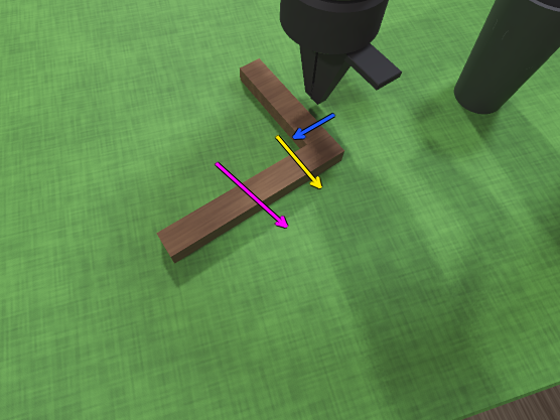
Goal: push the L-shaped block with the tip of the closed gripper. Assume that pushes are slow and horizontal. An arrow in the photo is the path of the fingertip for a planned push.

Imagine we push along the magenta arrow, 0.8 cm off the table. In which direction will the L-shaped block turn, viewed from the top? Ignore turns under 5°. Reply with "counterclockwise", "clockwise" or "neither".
counterclockwise
